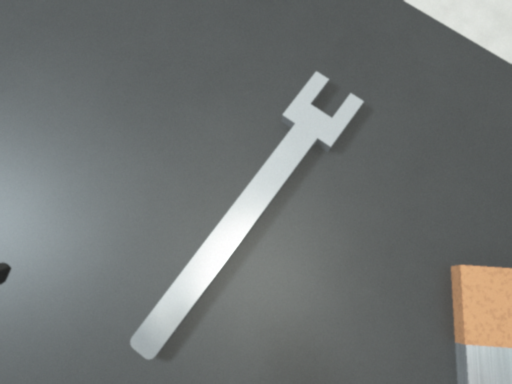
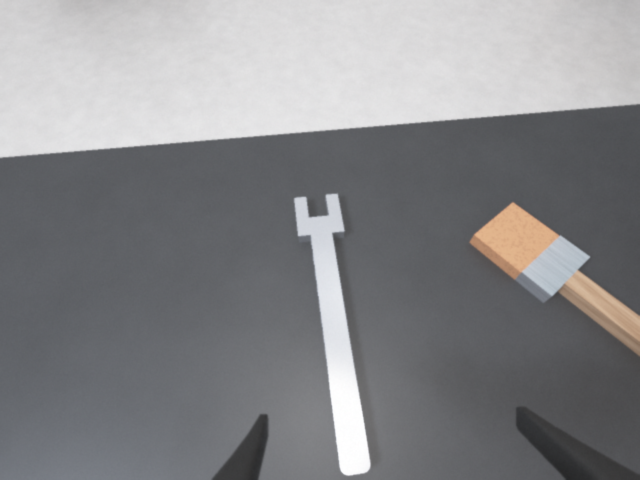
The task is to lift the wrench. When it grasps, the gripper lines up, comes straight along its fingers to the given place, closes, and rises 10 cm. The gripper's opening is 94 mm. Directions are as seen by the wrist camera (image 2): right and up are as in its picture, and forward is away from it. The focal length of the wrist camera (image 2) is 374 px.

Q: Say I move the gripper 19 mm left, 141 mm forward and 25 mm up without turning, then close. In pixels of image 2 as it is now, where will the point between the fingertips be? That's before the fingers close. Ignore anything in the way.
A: [331, 297]

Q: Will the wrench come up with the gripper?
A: Yes

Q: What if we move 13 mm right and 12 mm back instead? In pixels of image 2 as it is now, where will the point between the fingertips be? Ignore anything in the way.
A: [436, 437]

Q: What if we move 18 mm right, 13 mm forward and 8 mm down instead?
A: [430, 424]

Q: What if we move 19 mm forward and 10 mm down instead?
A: [384, 422]

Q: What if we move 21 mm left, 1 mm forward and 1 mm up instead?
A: [336, 416]

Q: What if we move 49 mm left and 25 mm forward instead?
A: [272, 393]

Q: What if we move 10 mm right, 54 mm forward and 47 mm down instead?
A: [391, 459]

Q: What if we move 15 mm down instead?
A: [392, 459]
